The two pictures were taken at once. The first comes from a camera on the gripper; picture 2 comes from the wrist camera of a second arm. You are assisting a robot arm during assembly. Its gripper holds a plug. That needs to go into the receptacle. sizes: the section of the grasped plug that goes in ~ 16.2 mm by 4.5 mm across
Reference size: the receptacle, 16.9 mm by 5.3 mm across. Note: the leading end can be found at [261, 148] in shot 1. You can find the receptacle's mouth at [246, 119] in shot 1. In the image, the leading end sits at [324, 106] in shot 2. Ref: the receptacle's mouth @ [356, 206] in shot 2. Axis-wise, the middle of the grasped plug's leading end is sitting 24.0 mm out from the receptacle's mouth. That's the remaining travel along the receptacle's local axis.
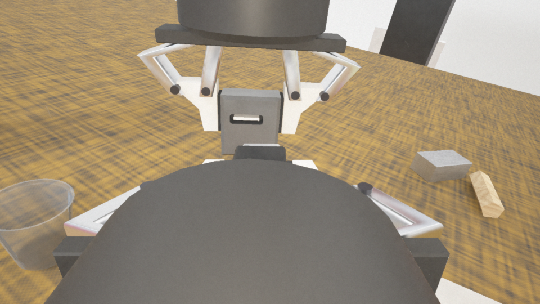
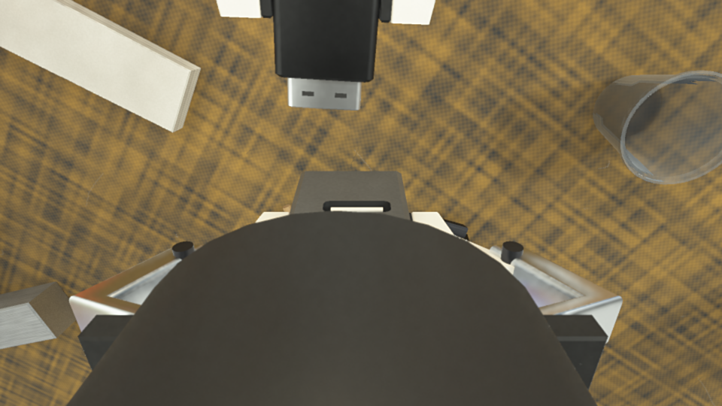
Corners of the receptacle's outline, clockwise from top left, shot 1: [229, 113], [263, 115], [262, 124], [229, 123]
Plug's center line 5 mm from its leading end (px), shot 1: [261, 153]
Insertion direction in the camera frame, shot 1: [-0.05, -0.44, 0.90]
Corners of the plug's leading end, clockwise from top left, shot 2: [289, 101], [359, 105], [360, 111], [287, 107]
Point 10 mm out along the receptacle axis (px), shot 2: [356, 170]
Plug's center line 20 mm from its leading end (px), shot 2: [326, 8]
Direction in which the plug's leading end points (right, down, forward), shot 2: [-0.07, 0.87, 0.49]
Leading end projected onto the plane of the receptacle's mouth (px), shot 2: [328, 197]
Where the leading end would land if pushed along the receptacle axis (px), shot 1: [260, 127]
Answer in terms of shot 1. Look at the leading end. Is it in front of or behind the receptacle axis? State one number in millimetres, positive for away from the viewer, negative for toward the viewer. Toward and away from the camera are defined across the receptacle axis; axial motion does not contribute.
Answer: 4.4
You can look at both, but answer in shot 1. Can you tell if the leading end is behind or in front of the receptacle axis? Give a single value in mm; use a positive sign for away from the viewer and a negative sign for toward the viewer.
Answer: 4.4
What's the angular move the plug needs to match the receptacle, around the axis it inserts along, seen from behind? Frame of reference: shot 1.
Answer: 3 degrees clockwise
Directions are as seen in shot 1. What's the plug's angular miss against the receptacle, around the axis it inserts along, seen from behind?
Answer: 3 degrees counterclockwise
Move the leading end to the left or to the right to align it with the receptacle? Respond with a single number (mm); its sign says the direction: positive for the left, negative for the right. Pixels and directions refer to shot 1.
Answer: 7.1
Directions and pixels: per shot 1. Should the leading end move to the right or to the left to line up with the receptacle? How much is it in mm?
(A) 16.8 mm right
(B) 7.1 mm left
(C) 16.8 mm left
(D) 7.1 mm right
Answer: B
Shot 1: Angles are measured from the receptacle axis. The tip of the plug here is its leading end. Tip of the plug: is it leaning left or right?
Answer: Right.
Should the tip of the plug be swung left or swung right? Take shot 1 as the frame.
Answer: It should be swung left.
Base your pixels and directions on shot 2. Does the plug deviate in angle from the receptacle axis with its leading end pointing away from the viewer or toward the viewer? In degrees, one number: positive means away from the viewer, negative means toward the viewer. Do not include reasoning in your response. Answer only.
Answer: -1
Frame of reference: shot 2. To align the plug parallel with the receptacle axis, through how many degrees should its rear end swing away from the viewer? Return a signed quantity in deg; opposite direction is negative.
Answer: -1
